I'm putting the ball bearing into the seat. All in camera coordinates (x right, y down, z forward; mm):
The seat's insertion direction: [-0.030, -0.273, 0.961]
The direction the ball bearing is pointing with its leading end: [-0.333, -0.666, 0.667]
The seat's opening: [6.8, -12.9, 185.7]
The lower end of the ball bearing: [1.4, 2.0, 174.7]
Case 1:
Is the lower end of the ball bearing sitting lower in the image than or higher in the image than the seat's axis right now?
lower
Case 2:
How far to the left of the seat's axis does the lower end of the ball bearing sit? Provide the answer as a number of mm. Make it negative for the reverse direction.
+5.8
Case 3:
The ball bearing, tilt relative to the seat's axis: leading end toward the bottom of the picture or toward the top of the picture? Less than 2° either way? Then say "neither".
up
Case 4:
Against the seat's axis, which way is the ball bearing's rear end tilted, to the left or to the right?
right
